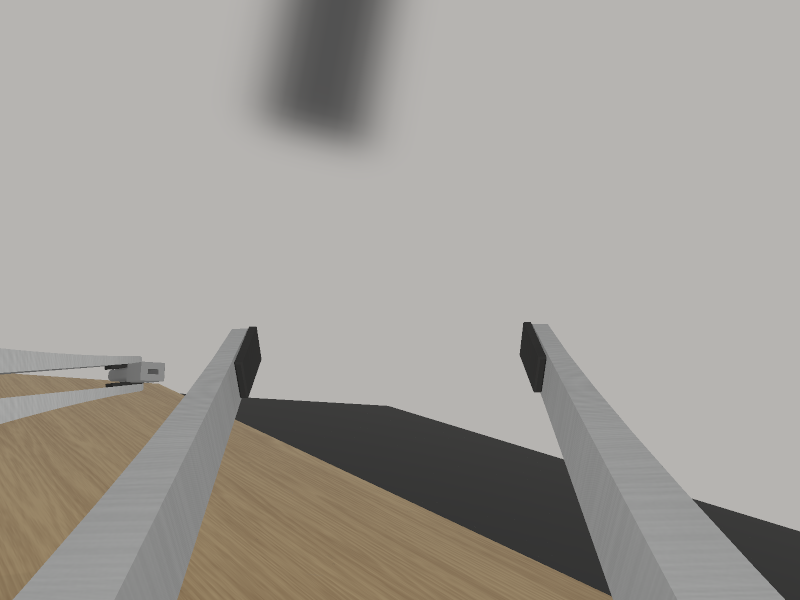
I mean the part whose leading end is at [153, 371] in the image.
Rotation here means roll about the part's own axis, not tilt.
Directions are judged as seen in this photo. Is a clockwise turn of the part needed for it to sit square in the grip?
no
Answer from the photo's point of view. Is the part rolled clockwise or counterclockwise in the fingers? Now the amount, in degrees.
clockwise, 7°
